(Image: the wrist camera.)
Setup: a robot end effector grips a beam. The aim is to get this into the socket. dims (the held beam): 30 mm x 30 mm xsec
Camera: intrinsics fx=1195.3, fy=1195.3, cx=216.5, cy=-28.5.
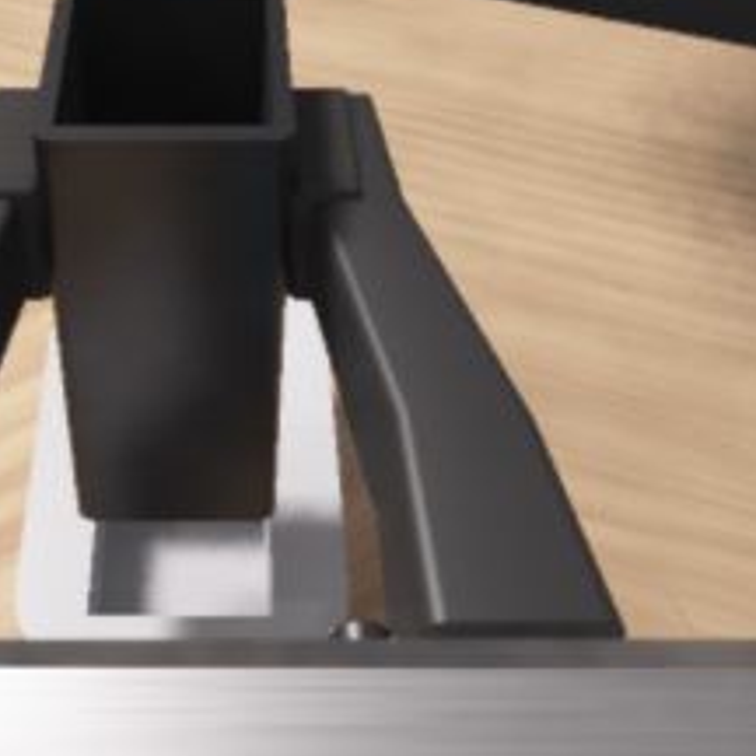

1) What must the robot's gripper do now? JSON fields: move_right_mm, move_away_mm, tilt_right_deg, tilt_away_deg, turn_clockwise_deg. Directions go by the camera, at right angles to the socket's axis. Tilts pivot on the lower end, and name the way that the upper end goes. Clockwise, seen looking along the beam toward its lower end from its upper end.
{"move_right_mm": 0.0, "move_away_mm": 0.0, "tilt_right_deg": 0, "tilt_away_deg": 0, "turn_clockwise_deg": 0}

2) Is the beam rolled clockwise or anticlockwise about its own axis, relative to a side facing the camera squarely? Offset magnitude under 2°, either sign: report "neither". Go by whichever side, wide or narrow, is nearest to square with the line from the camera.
Clockwise
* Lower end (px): [178, 431]
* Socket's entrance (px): [181, 526]
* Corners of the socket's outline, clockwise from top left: [101, 446], [266, 446], [272, 615], [86, 615]
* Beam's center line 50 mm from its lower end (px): [171, 212]
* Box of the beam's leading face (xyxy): [75, 352, 276, 520]
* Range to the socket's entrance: 22.8 cm
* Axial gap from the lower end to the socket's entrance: 27.7 mm
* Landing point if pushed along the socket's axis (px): [181, 526]
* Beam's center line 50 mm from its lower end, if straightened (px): [171, 212]
